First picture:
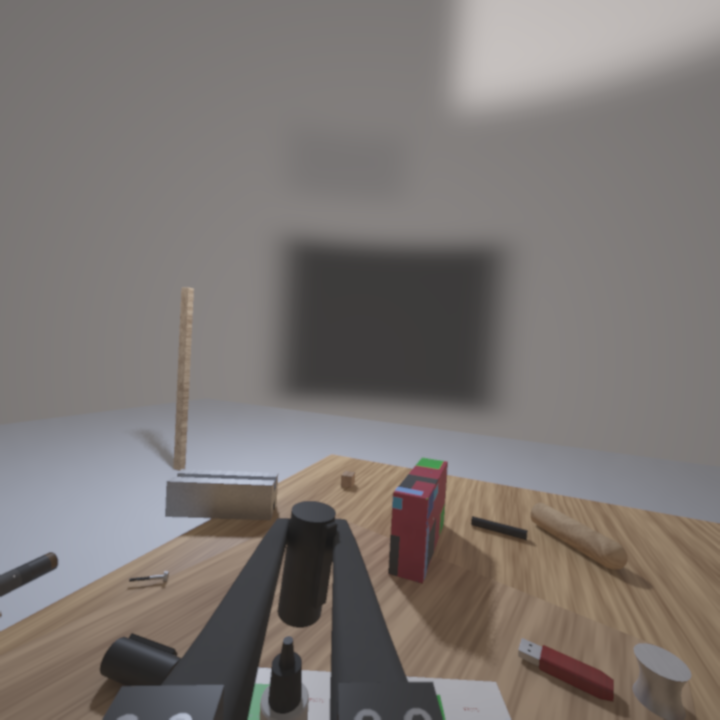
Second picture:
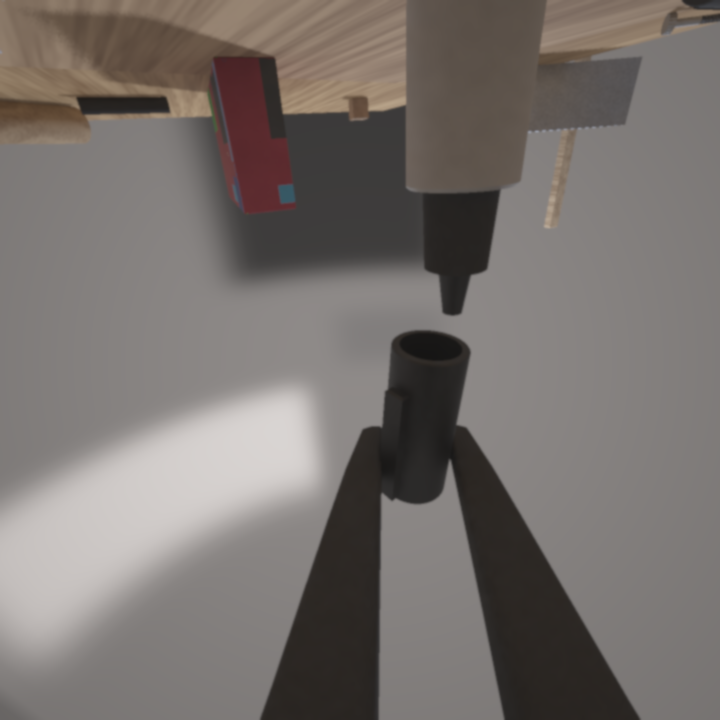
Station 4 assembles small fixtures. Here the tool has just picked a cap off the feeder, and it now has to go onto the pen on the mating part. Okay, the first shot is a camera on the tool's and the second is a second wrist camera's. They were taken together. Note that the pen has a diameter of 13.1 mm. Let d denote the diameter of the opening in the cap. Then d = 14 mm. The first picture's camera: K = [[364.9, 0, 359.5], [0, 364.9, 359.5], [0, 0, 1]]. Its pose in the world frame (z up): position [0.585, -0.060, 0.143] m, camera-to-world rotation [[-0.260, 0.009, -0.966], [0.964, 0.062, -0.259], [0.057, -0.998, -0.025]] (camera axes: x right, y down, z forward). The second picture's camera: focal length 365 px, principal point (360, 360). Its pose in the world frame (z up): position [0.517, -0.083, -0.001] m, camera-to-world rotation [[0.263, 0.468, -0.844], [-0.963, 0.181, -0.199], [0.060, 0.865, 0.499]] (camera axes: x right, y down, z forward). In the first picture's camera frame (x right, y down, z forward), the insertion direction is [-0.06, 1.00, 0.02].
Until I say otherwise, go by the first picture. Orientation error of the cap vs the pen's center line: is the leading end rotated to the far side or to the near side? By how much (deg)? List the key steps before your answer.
Leading end at (299, 611)
30 mm back along its center line: (309, 538)
If it were straight, that would be at (303, 537)
The difference has a component of 1.0 px to the near side
At about 1.3 px/mm, that's 1.0 / 1.3 = 0.8 mm
Its rear end leans asin(0.8 / 30) = 2° that way, so its leading end points to the far side
Answer: 2° to the far side
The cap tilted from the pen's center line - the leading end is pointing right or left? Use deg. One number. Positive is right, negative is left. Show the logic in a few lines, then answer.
Leading end at (299, 611)
30 mm back along its center line: (309, 538)
If it were straight, that would be at (303, 537)
The difference has a component of 6.5 px right
At about 2.54 px/mm, that's 6.5 / 2.54 = 2.6 mm
Its rear end leans asin(2.6 / 30) = 5° that way, so its leading end points left
Answer: -5
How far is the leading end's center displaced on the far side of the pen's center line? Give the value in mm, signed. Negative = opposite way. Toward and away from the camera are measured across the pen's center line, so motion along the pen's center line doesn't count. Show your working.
The first picture: leading end at (299, 611), pen at (288, 640)
The second picture: leading end at (430, 345), pen at (452, 312)
Let g be the gap along the axis, d the offset away from the first picture's camera, and s the offset to the right in the first picture
s ≈ 3.9 mm
In the first picture it looks 8.9 mm out along the axis: 0.78 g + 0.63 d - 0.01 s = 8.9
In the second picture it looks 7.6 mm out along the axis: 0.92 g - 0.38 d + 0.04 s = 7.6
Solving: g = 9.2 mm, d = 2.8 mm
Answer: 2.8
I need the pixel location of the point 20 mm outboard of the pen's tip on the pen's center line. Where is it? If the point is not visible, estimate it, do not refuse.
(290, 589)
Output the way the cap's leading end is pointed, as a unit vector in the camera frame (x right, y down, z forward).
[-0.14, 0.99, 0.04]
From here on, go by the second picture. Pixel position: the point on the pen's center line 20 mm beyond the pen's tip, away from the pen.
(446, 393)
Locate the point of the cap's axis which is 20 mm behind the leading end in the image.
(420, 417)
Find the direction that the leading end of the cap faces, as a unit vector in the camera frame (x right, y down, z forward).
[0.03, -0.87, -0.49]
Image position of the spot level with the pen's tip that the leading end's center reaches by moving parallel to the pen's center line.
(432, 306)
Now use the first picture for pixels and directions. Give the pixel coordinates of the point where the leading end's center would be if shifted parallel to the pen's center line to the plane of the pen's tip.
(298, 633)
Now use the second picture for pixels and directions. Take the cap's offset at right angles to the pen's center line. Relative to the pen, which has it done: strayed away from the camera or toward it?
away
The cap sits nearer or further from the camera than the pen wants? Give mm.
Further, 2.5 mm.
